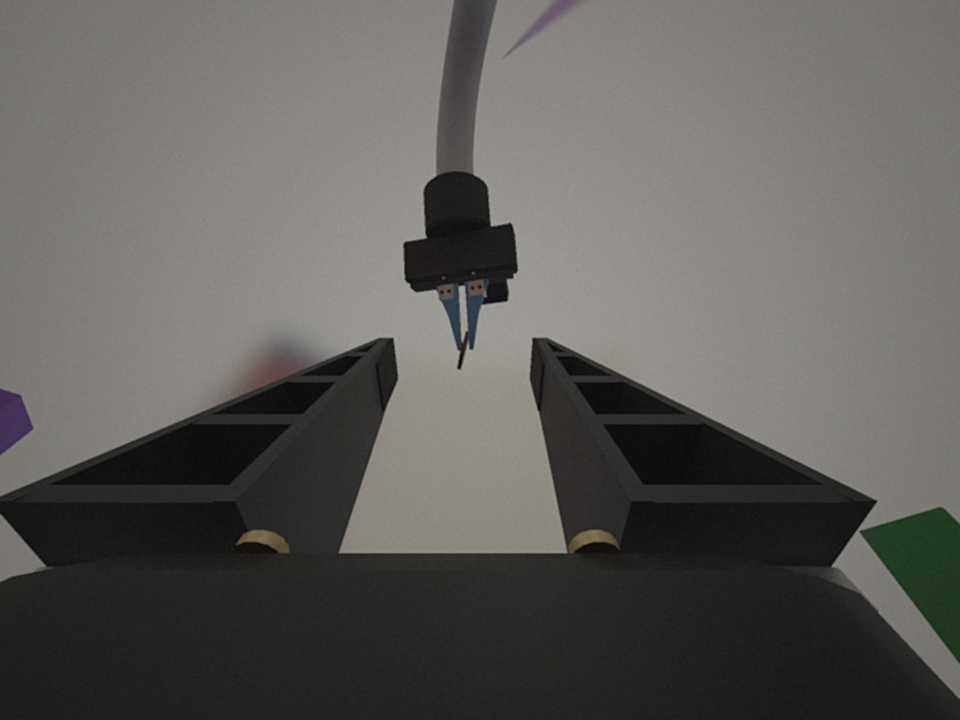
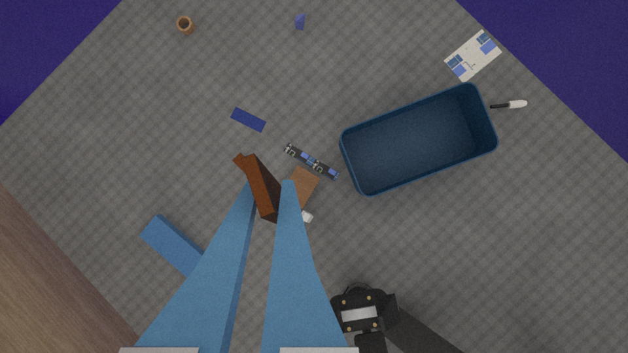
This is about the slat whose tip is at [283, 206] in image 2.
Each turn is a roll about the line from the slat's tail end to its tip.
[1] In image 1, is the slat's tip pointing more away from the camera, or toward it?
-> Toward

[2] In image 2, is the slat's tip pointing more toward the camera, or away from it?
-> Away

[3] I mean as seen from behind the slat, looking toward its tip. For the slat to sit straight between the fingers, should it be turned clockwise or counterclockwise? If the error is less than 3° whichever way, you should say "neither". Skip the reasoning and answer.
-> Clockwise

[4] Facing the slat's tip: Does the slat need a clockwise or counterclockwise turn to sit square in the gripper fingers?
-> Counterclockwise

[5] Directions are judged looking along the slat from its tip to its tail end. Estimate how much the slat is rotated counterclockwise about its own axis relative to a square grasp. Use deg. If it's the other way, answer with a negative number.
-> -21
